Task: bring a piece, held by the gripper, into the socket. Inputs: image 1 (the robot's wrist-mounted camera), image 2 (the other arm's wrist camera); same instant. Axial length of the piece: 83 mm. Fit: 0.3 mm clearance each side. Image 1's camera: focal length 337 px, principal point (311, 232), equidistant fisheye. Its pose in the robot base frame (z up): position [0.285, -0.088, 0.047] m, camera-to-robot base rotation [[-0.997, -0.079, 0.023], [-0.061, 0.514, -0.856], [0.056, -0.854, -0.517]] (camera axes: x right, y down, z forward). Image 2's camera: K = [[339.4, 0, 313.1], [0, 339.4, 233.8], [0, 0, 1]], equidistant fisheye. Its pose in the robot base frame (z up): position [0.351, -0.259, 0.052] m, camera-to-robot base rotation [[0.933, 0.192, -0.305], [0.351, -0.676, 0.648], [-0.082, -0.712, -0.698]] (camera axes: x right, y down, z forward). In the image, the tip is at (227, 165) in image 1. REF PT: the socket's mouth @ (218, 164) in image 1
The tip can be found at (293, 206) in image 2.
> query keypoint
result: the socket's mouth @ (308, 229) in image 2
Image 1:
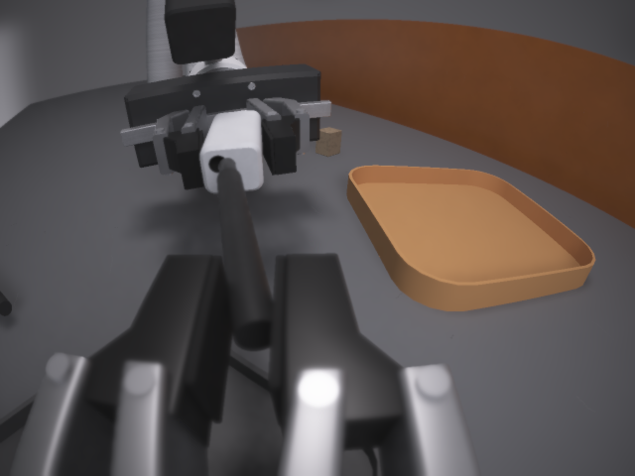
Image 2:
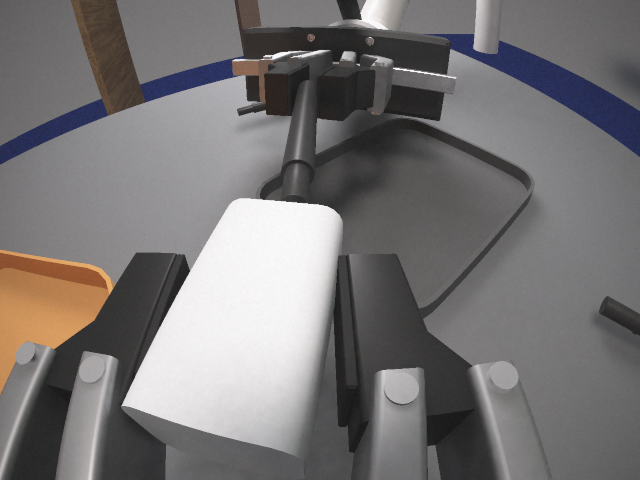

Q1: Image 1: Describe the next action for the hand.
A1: Tilt the piece's tail end 7° left and 5° away from the camera, pivoting on its tip. Shift the piece 4 mm left and 3 mm away from the camera. Then slide it straight in.
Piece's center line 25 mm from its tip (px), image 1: (231, 194)
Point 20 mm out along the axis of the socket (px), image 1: (212, 188)
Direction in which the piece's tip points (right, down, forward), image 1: [-0.27, -0.54, 0.80]
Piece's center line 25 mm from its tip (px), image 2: (300, 152)
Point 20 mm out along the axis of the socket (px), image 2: (321, 182)
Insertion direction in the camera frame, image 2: [-0.16, 0.63, -0.76]
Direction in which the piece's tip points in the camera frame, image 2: [-0.02, 0.68, -0.73]
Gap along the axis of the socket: 6 mm
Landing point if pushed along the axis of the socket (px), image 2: (288, 220)
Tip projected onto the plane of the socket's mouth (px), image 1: (228, 159)
